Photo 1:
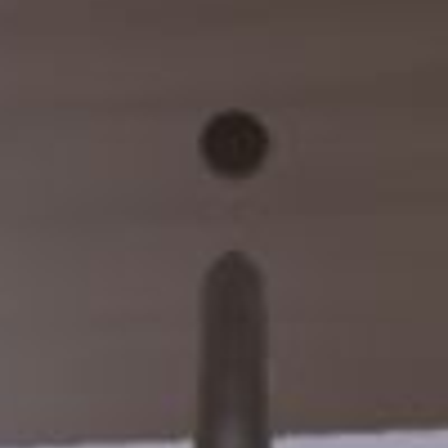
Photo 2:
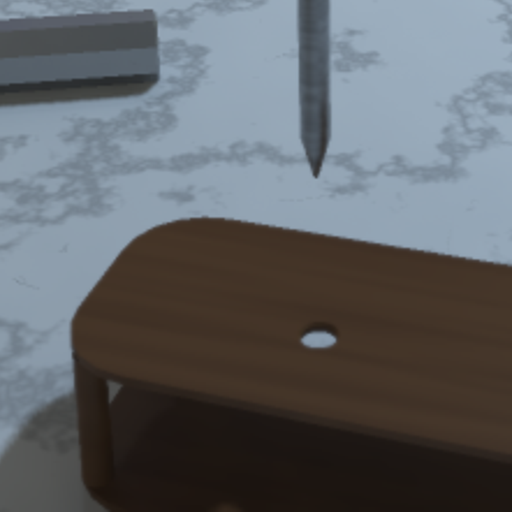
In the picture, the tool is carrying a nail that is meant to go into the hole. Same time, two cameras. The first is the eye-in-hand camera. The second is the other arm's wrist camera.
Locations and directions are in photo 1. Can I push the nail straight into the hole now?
Yes. It's lined up and straight, so guide it straight in.
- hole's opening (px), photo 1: (235,144)
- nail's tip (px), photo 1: (233,253)
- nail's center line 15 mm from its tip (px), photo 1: (233,334)
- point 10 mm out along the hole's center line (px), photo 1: (235,181)
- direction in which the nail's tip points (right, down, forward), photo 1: [0.00, -0.24, 0.97]
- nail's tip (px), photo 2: (316,176)
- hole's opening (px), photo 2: (318,334)
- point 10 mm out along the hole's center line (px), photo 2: (317,277)
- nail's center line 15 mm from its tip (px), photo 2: (314,83)
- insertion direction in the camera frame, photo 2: [0.01, 0.94, 0.34]
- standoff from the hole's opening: 27 mm
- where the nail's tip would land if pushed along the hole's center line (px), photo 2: (318,336)
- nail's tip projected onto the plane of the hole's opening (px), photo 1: (233,138)

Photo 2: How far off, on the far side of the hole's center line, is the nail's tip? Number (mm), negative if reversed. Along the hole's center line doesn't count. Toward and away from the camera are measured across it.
0
